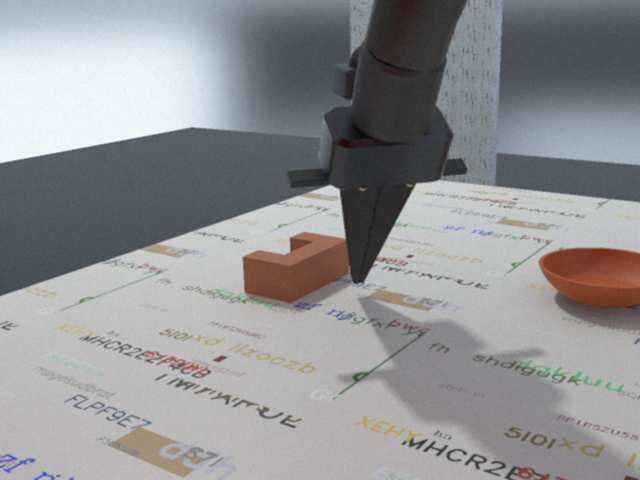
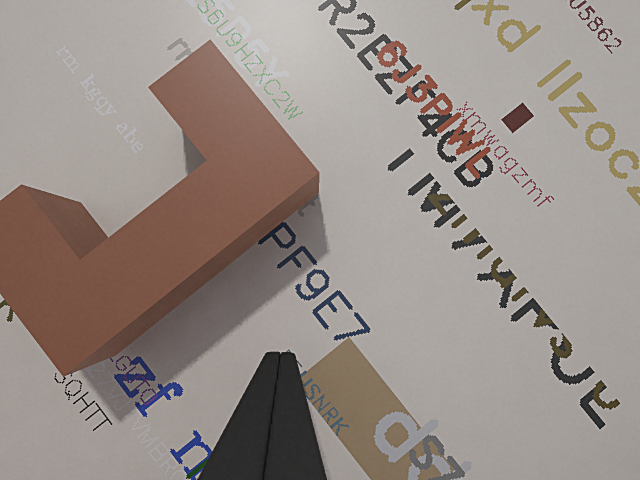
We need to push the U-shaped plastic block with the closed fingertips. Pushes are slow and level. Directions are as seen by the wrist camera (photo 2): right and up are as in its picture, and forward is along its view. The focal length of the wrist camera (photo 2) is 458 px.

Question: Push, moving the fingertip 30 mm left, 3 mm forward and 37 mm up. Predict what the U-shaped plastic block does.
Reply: It slides along with almost no turn.

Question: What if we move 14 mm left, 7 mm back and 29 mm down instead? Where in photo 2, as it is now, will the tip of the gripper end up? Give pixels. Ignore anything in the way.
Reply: (230, 470)

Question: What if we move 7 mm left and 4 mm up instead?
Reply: (256, 348)
